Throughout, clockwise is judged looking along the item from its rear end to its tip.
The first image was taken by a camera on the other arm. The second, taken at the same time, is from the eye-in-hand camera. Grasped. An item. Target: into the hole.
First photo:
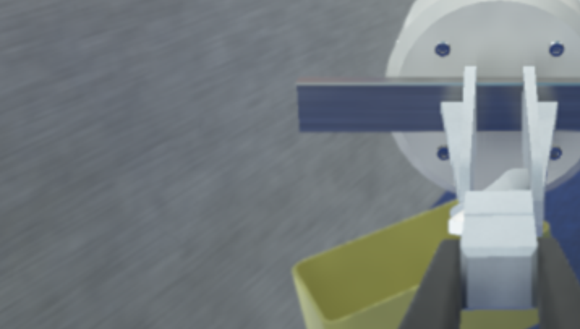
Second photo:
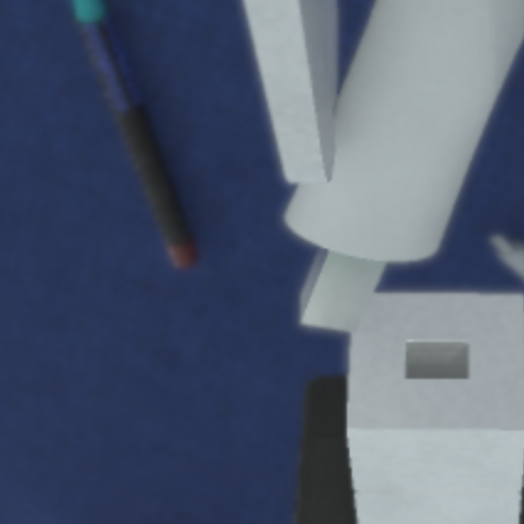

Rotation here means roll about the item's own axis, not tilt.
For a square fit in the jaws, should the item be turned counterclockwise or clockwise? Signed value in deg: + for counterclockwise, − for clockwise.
-3
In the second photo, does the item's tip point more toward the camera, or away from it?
Away
